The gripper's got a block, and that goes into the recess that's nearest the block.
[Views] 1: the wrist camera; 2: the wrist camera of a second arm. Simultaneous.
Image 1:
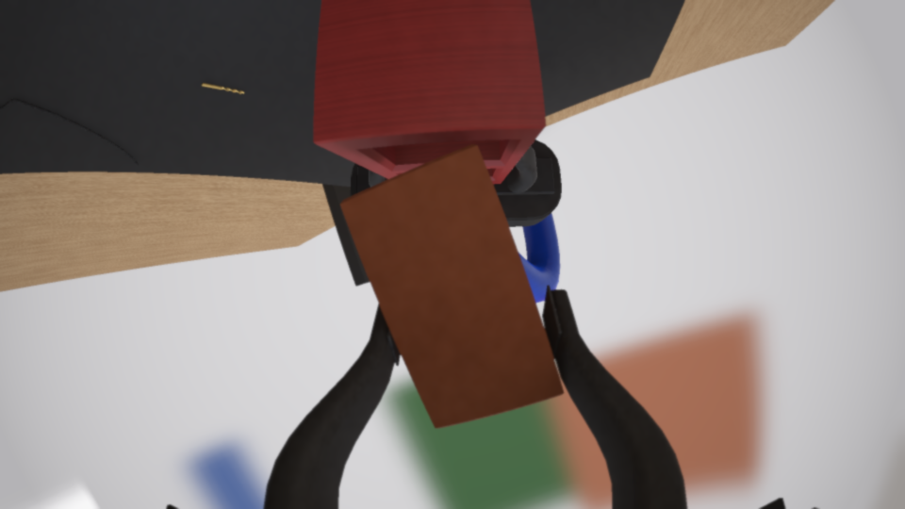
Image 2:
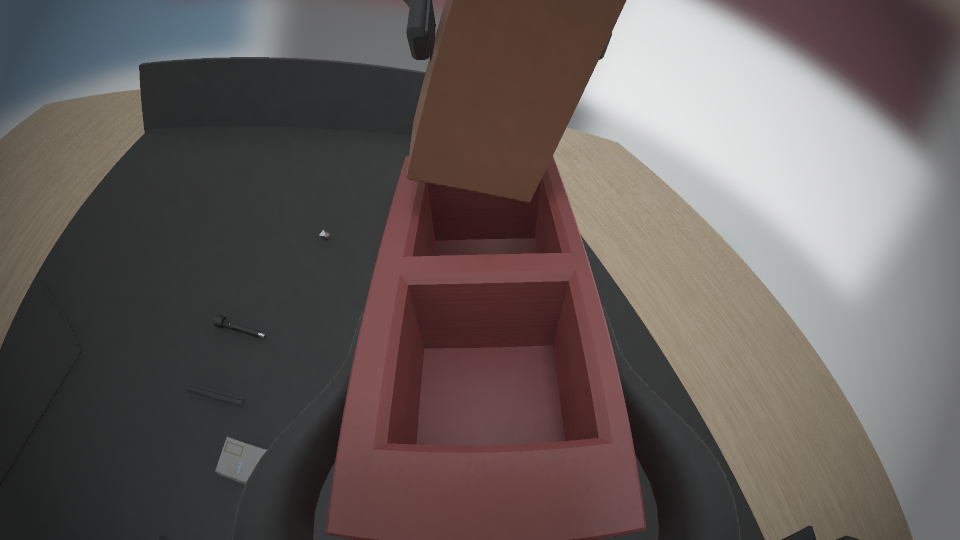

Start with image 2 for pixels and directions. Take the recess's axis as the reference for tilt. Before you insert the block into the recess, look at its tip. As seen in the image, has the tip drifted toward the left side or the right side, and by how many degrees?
The left side, 19 degrees

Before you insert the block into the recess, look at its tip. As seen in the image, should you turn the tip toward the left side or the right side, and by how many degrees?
The right side, 19 degrees

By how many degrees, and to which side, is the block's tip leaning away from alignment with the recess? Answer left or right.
19 degrees, left

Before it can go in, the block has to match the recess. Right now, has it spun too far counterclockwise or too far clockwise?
counterclockwise

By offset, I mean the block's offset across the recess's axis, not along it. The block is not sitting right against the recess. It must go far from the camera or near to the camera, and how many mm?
Near to the camera, by 14 mm.

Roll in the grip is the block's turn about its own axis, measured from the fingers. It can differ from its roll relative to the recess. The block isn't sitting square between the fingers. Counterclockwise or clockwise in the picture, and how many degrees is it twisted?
Counterclockwise, 5°

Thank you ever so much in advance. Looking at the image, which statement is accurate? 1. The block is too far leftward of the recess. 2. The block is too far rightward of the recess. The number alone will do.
1

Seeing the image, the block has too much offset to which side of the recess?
The left

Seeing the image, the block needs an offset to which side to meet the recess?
The right
